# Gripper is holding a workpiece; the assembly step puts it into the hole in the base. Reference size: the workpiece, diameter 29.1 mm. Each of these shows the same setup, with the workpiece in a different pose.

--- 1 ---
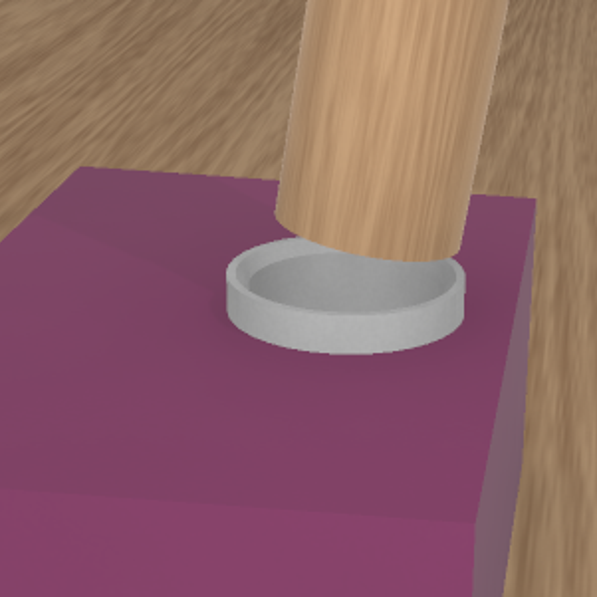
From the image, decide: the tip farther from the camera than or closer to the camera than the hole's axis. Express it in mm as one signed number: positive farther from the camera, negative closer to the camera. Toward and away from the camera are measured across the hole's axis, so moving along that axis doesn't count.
2.8
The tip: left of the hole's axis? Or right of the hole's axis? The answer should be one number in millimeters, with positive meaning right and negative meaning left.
3.3
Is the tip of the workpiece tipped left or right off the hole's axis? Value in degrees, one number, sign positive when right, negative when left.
-9
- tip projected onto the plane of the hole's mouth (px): x=367, y=267
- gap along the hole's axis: 6.2 mm

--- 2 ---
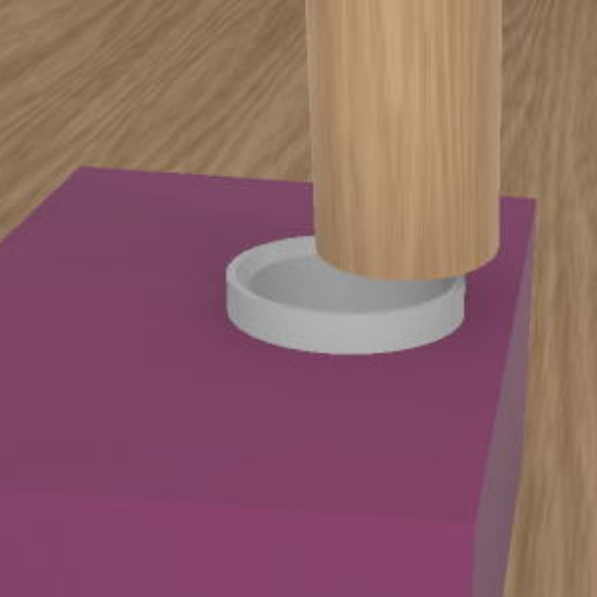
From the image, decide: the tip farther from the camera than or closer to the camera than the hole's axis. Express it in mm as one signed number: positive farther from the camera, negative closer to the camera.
7.5
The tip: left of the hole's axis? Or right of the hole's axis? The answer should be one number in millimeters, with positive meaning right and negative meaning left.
9.4
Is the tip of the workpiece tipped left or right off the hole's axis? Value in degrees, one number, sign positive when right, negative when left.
2
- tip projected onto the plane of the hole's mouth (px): x=407, y=258
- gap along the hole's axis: 2.2 mm
